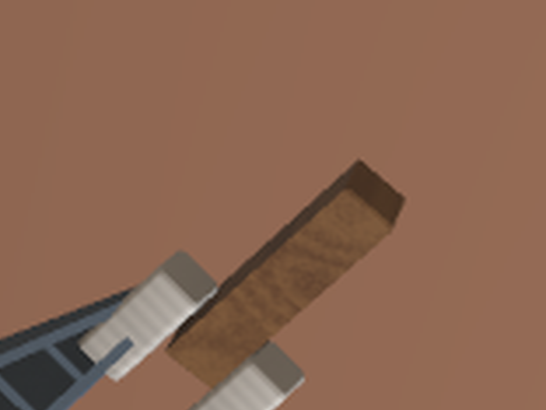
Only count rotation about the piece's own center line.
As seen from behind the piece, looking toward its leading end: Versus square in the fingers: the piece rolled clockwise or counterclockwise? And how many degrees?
clockwise, 13°

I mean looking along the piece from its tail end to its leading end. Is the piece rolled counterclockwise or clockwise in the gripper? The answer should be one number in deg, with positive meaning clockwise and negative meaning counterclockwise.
+13

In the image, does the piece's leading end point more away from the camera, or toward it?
toward
